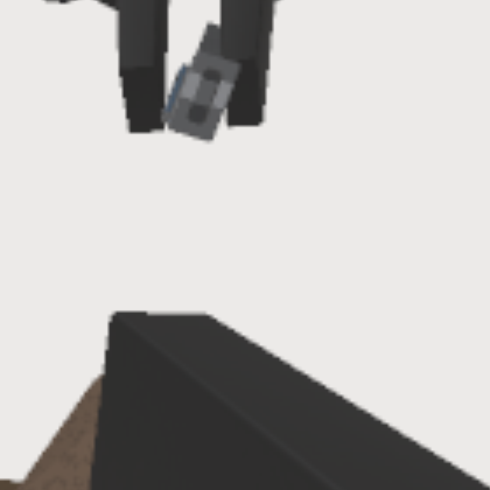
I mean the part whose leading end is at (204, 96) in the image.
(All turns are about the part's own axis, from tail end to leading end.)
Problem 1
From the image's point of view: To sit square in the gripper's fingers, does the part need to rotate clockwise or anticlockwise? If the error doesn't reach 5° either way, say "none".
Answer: Anticlockwise
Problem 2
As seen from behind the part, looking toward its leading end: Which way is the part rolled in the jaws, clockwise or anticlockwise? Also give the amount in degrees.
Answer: Anticlockwise, 22°
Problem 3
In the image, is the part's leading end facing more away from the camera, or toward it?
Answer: Toward
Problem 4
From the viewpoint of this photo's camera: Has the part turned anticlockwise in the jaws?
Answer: No
